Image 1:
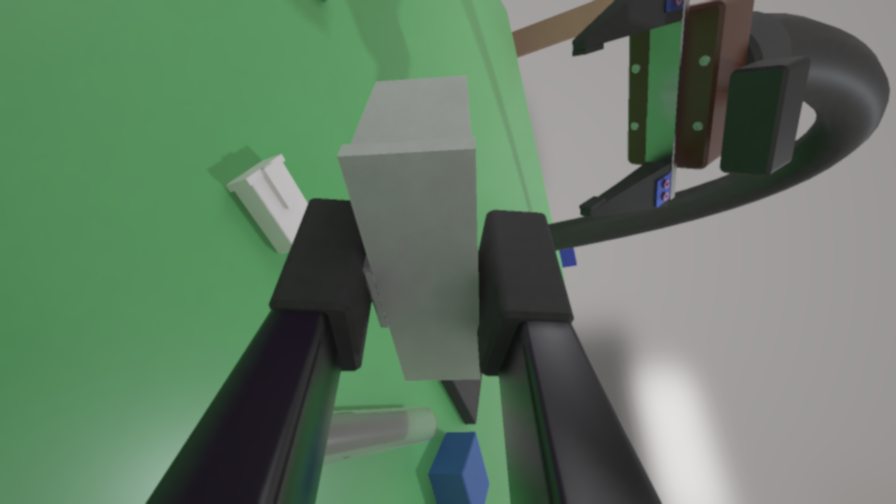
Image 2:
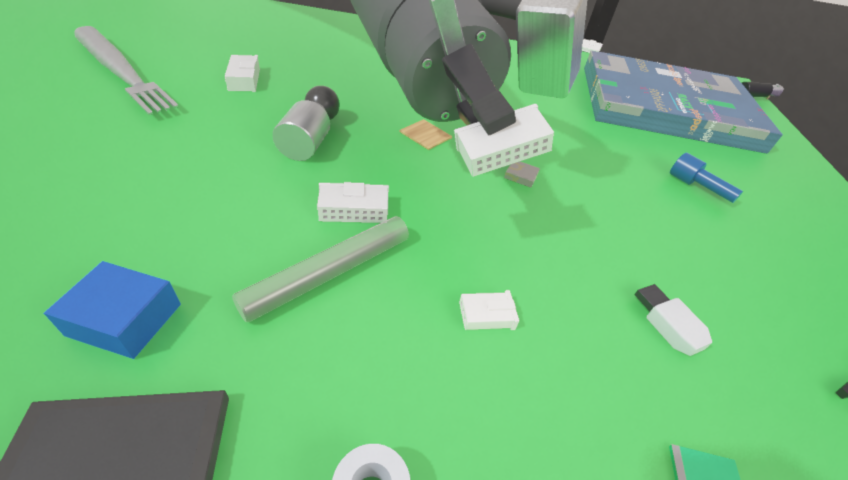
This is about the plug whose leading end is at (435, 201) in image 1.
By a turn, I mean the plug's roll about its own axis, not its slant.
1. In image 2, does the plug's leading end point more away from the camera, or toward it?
Toward

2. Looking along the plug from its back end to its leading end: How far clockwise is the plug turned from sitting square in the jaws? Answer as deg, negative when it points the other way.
-9
